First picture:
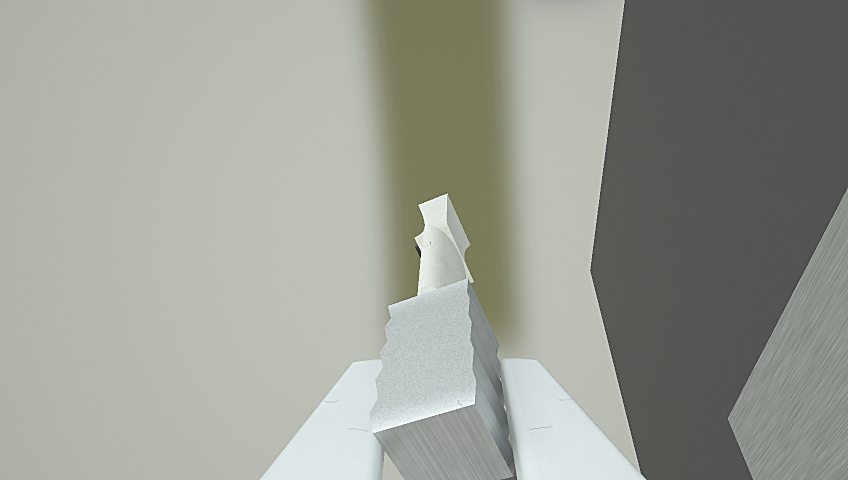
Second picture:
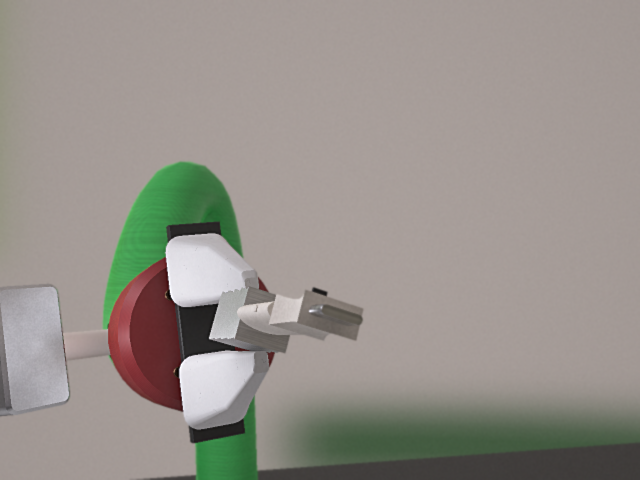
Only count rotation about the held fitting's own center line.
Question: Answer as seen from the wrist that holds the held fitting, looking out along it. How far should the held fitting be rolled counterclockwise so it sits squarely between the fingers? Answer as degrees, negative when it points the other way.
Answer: -22.7
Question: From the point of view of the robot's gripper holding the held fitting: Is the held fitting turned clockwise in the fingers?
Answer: No
